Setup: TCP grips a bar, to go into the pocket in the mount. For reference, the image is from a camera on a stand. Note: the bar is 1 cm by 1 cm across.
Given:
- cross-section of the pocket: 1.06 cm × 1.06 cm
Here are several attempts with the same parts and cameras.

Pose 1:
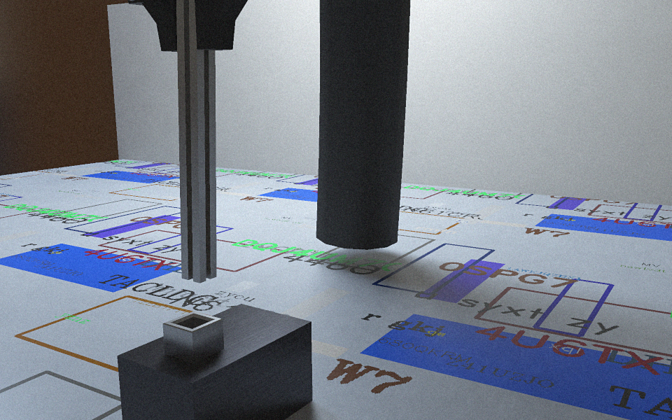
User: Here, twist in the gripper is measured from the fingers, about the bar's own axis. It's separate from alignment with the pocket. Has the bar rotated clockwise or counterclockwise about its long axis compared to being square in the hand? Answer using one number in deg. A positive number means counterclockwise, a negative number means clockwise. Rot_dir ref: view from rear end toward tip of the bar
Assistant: +3

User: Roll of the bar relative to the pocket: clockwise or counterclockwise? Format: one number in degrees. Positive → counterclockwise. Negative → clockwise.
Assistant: +3

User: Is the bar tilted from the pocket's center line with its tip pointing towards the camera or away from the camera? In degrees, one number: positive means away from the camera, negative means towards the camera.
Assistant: +2

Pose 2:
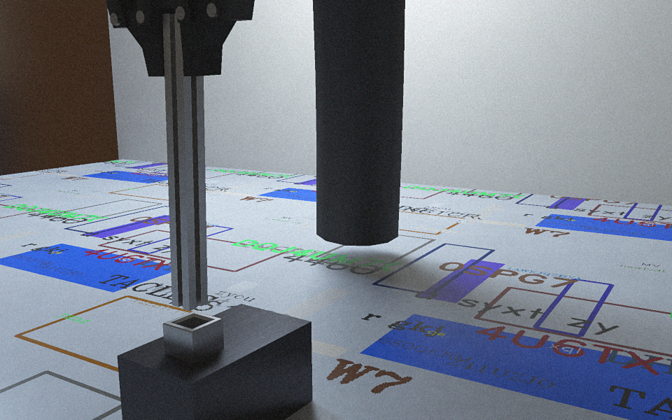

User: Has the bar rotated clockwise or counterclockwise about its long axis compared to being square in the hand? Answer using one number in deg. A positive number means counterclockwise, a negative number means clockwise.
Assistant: 0

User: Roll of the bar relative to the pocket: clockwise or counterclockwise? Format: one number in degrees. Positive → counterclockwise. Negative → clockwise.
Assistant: 0

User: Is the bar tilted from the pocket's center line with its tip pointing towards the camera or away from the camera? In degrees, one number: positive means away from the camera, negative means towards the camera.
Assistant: +3
